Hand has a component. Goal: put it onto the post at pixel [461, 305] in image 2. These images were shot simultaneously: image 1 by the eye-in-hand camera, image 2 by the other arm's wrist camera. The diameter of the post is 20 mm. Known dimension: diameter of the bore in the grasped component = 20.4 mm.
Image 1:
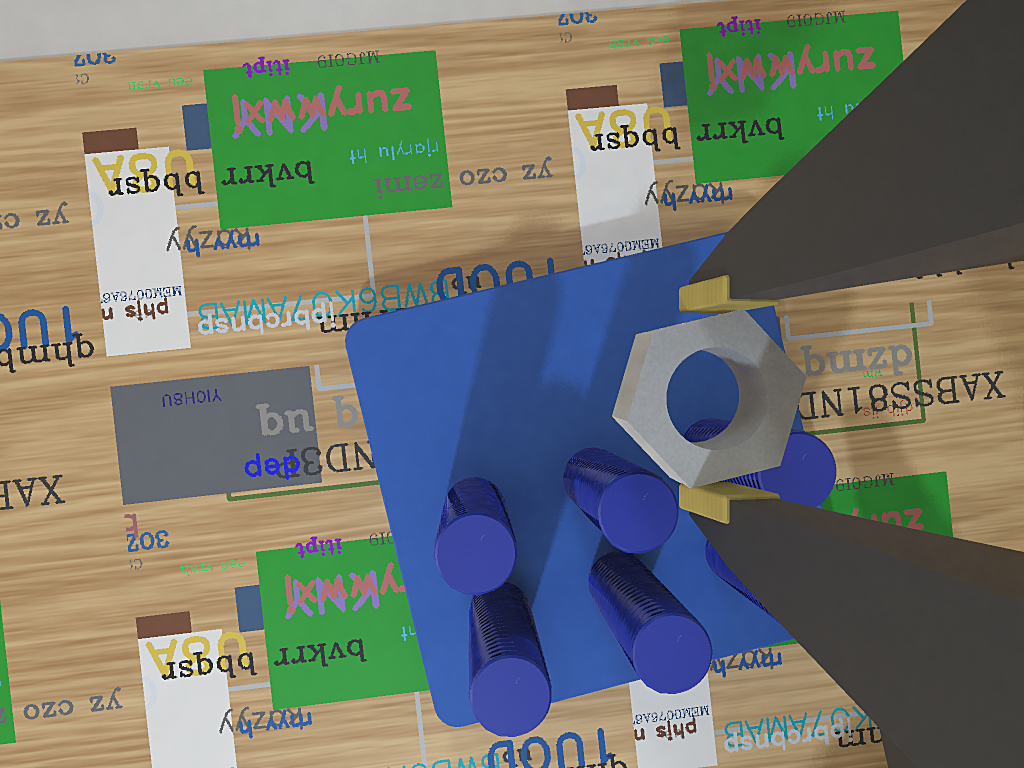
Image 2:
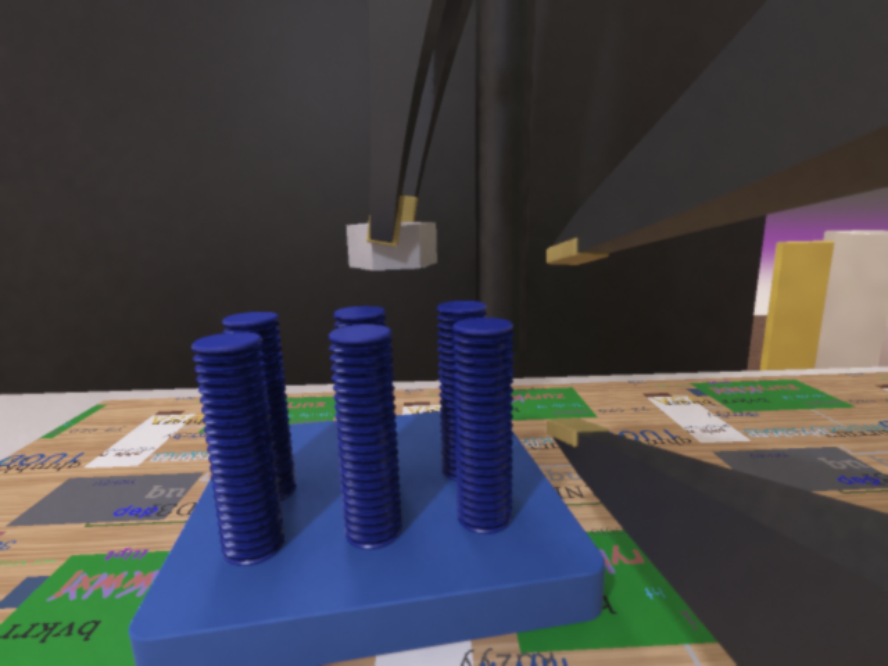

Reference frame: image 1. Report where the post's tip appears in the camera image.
[798, 472]
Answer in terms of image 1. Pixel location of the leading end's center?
[693, 395]
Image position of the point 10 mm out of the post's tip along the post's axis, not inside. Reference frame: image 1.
[816, 477]
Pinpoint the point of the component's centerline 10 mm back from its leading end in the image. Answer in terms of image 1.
[706, 397]
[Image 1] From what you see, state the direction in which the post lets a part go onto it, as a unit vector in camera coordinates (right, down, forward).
[-0.05, 0.00, 1.00]
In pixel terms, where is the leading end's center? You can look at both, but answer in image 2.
[393, 265]
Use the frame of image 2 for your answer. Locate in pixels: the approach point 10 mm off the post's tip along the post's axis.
[461, 279]
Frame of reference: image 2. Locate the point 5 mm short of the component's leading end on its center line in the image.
[393, 253]
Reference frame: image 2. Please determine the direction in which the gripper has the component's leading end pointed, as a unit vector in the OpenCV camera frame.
[0.03, 0.97, 0.25]
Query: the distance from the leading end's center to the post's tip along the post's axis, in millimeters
14.1
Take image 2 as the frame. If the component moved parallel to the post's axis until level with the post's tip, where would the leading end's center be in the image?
[395, 298]
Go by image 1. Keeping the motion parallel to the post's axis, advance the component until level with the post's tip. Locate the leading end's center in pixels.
[676, 395]
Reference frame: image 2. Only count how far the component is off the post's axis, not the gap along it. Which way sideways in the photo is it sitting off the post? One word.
left
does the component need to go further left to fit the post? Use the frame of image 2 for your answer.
no
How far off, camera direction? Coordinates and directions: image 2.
21.4 mm too far from the camera.
